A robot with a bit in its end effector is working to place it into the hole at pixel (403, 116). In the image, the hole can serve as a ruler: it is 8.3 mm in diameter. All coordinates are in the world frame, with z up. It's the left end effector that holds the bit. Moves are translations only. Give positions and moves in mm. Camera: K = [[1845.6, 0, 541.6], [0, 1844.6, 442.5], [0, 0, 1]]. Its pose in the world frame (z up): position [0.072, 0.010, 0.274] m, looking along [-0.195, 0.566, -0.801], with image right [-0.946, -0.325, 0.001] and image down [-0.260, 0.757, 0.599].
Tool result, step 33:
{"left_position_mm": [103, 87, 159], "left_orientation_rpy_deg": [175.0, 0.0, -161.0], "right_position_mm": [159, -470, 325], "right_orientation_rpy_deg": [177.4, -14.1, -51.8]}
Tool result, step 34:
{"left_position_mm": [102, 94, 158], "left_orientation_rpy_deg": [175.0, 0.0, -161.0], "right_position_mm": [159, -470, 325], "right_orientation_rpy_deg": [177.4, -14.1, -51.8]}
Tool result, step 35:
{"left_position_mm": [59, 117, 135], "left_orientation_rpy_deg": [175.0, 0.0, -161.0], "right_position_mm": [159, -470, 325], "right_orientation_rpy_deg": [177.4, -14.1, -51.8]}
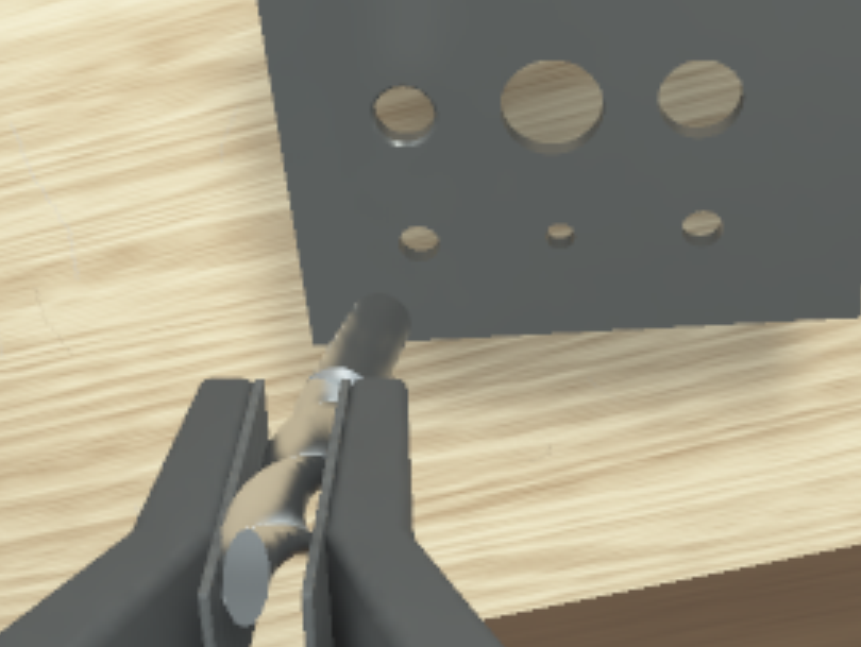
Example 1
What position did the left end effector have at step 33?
[103, 87, 159]
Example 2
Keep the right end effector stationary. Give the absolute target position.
[159, -470, 325]
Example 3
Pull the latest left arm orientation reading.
[175.0, 0.0, -161.0]
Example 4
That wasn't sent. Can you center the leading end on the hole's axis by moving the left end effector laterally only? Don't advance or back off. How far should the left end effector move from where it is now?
[3, -13, 0]
